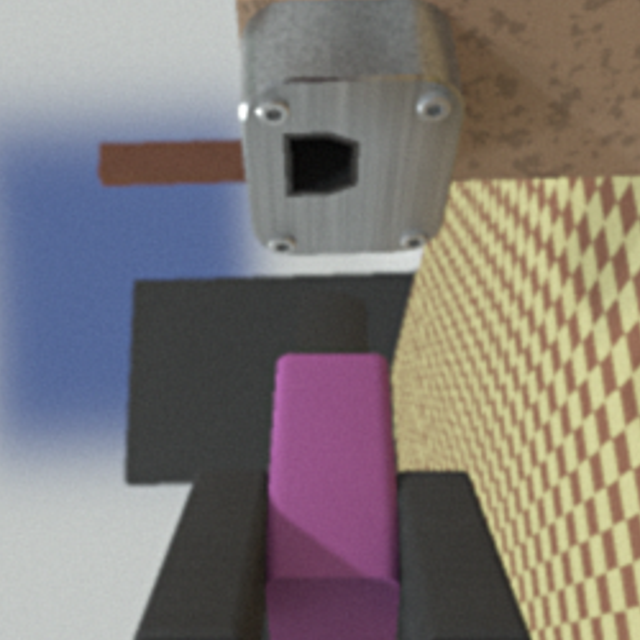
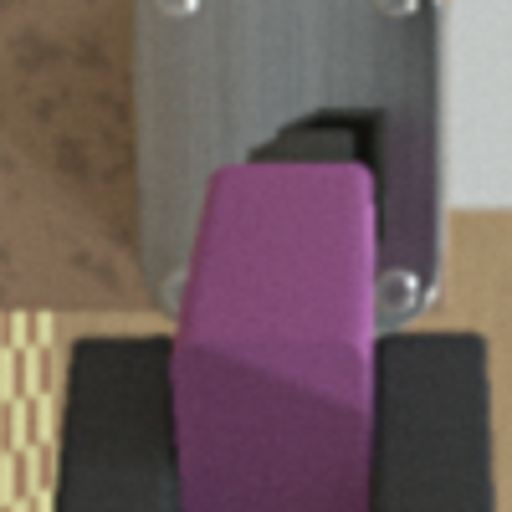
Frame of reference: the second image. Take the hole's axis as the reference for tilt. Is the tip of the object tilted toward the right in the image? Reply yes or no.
no
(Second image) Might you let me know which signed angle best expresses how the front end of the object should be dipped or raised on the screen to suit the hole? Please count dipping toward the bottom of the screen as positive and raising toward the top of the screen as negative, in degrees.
+18°
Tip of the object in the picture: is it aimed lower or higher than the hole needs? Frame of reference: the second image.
higher
